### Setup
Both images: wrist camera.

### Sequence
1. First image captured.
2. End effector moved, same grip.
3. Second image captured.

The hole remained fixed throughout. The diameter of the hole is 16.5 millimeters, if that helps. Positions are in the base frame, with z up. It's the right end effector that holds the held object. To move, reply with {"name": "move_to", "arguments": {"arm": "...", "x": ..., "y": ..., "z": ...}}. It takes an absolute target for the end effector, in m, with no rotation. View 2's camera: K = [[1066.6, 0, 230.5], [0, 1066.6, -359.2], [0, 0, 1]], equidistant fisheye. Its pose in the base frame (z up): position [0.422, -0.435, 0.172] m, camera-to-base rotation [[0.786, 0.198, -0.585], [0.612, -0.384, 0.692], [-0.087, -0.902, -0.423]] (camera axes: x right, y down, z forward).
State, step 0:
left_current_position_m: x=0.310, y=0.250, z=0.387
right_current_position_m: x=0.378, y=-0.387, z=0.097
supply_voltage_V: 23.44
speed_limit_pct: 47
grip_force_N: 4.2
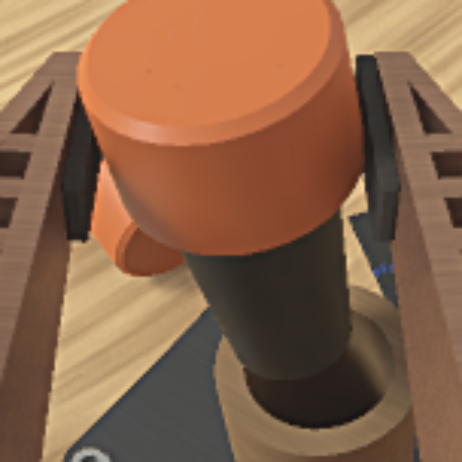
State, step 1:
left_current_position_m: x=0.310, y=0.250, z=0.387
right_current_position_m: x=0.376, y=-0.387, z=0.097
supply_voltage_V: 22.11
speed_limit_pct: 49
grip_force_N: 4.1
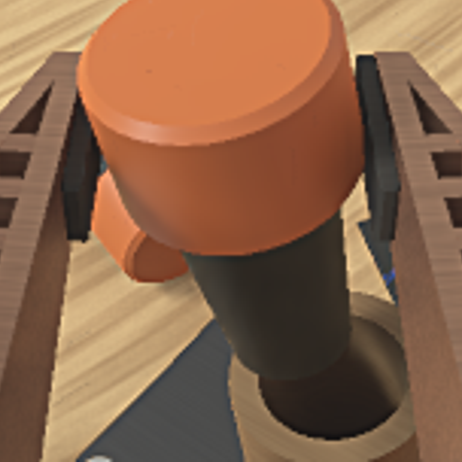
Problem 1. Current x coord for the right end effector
0.376
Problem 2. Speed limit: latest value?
49%
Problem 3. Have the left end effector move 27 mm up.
{"name": "move_to", "arguments": {"arm": "left", "x": 0.310, "y": 0.250, "z": 0.414}}
